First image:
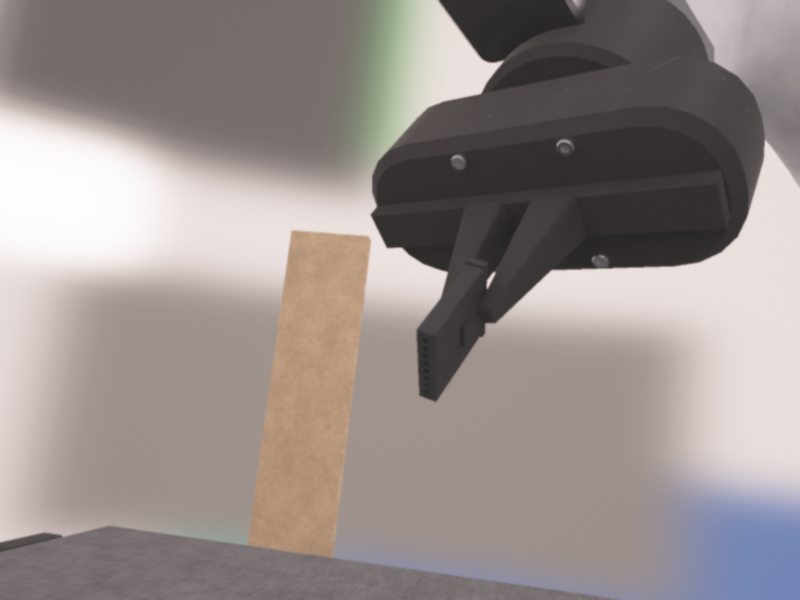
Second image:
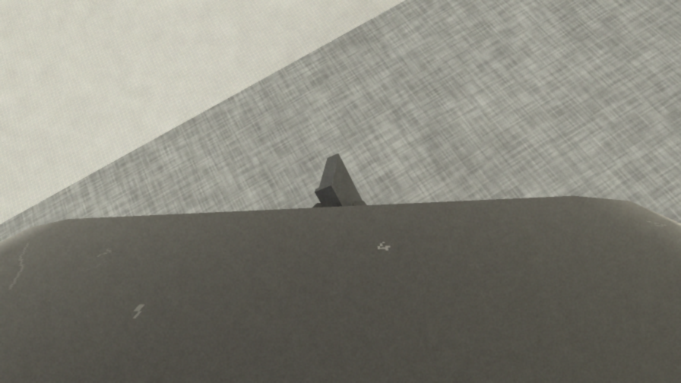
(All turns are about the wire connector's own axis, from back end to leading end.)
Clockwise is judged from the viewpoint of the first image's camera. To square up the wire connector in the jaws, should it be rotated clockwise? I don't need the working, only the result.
no

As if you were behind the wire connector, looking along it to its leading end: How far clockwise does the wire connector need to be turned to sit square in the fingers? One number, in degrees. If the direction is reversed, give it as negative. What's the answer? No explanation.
+21

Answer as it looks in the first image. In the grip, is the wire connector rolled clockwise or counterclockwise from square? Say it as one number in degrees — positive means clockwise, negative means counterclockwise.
+21

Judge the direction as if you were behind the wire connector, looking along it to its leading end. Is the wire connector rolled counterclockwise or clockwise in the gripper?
counterclockwise
